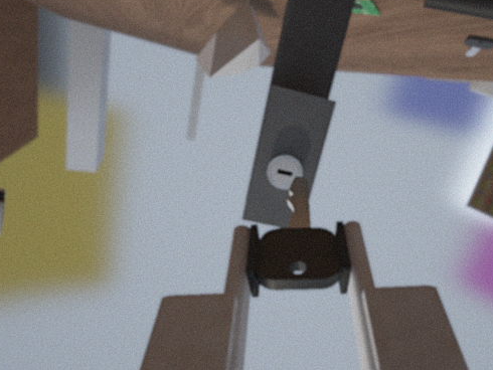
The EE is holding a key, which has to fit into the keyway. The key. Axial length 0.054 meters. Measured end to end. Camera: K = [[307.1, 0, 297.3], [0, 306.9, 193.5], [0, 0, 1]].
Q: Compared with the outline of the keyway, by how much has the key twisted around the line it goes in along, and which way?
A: Anticlockwise, 16°.
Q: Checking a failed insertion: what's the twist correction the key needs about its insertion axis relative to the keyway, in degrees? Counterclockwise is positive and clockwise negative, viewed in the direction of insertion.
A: -16°
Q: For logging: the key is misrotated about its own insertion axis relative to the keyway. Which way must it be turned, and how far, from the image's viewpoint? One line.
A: clockwise 16 degrees
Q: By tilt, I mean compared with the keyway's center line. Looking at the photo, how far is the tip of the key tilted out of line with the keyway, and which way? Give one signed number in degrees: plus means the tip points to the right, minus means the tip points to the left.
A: 3°
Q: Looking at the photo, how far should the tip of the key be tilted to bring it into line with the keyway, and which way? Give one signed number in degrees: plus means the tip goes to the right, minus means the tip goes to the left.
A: -3°
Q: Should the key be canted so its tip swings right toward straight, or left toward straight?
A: Left
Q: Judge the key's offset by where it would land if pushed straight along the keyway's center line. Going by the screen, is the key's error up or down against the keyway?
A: The error is up on the screen.
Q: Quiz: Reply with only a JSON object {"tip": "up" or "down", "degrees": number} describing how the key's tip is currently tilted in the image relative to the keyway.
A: {"tip": "up", "degrees": 10}
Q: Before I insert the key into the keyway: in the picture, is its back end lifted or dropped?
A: Dropped
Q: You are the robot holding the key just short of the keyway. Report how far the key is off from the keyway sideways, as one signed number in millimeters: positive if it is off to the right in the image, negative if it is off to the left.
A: +4.6 mm
